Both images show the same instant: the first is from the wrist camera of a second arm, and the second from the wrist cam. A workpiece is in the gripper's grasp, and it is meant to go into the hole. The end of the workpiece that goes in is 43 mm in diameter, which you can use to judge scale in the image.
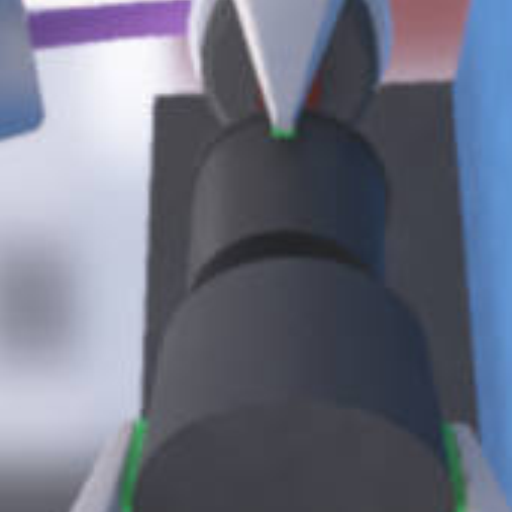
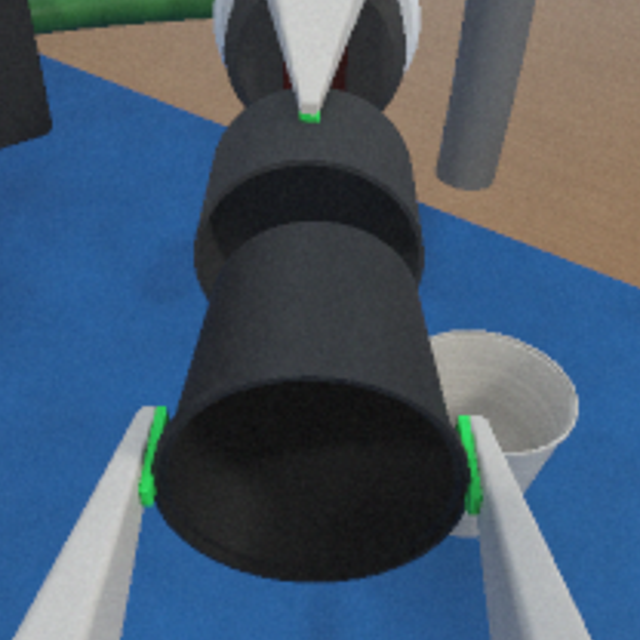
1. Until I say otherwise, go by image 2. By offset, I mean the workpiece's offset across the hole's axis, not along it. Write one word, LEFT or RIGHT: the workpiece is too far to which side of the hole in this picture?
RIGHT

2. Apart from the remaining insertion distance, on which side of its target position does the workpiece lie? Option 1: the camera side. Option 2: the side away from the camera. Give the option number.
1

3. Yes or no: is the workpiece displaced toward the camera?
Yes
